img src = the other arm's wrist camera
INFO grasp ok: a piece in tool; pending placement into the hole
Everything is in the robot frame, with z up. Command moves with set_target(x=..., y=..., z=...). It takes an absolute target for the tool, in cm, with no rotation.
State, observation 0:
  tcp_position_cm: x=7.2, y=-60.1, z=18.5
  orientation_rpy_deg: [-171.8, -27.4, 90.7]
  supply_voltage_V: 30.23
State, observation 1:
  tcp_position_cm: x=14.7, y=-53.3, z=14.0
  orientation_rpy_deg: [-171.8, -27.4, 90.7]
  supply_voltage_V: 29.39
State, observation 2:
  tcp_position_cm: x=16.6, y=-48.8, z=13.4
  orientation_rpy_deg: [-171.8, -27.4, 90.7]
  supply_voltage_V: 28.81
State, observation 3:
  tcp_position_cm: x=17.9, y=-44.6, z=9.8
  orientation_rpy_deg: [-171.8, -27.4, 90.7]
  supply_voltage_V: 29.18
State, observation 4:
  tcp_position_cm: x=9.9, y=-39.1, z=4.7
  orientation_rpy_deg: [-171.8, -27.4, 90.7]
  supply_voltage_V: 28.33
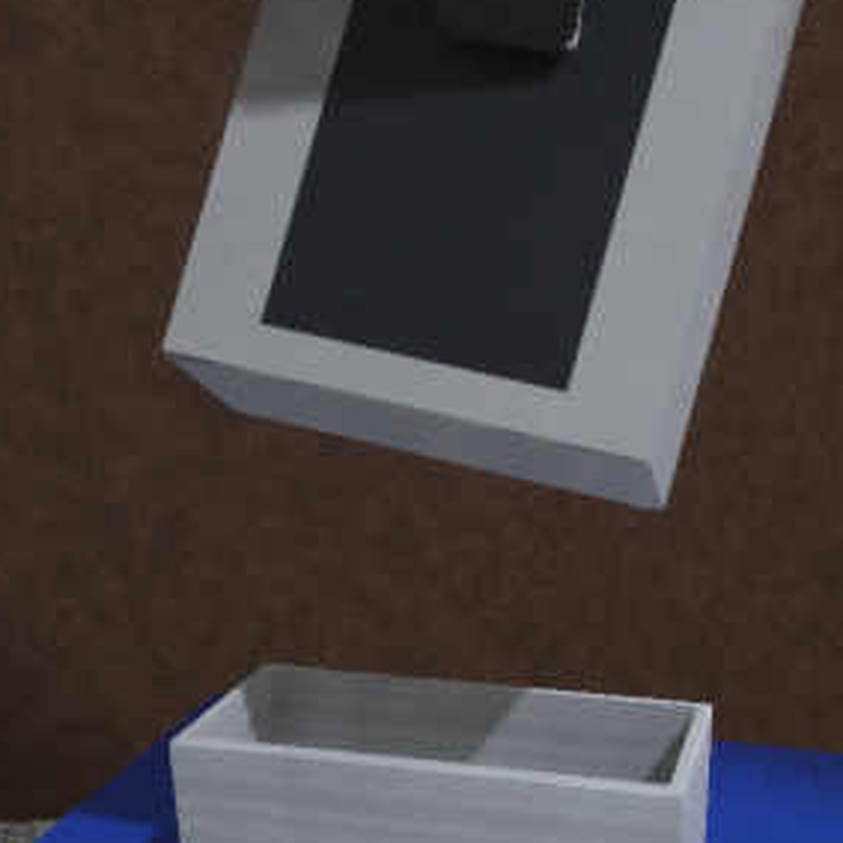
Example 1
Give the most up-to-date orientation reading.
[-171.8, -27.4, 90.7]
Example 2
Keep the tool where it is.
set_target(x=9.9, y=-39.1, z=4.7)
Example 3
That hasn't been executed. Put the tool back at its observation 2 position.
set_target(x=16.6, y=-48.8, z=13.4)
